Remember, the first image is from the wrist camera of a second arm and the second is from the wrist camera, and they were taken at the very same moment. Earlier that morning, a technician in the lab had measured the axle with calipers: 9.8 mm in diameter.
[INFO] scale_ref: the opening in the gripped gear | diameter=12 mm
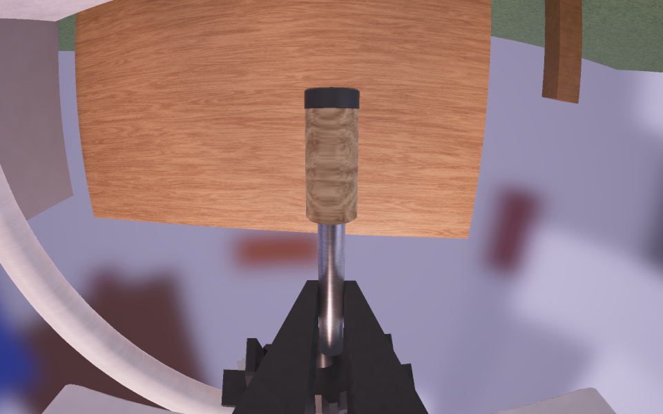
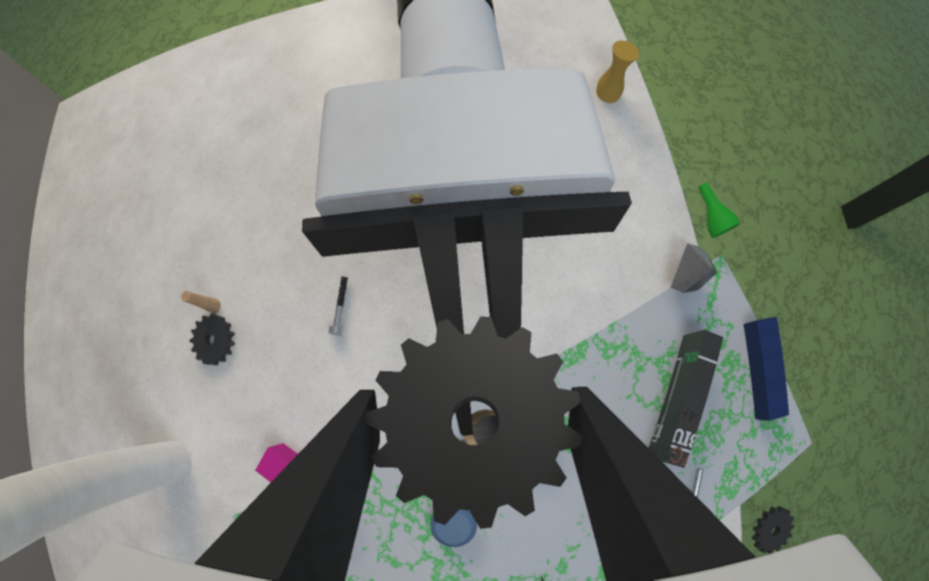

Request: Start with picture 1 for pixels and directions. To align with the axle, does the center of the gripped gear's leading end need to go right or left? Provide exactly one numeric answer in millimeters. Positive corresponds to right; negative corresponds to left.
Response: 4.4
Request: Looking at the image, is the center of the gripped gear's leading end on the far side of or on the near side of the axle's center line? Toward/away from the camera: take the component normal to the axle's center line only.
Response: near side
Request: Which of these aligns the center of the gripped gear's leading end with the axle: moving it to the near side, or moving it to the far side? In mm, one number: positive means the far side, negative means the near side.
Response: 2.9
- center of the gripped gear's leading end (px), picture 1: [320, 359]
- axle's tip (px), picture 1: [331, 348]
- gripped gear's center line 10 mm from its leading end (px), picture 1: [321, 376]
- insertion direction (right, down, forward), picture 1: [0.00, -0.96, -0.27]
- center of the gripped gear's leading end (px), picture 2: [474, 423]
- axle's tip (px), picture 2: [491, 432]
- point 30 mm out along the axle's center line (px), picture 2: [496, 434]
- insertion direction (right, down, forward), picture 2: [0.02, 0.29, 0.96]
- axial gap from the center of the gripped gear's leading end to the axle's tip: 3.3 mm
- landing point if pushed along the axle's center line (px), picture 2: [474, 423]
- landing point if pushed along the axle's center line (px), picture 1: [320, 353]
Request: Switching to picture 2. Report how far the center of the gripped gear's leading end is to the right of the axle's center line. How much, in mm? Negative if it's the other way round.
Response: -4.6
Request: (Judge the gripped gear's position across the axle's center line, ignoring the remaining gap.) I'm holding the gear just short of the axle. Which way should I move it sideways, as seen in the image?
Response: Right.
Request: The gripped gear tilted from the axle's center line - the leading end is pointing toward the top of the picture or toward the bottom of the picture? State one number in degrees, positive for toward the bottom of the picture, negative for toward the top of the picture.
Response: 4
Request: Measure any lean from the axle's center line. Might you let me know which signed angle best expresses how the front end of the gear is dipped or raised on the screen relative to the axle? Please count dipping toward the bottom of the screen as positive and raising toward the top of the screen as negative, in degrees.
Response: +4°
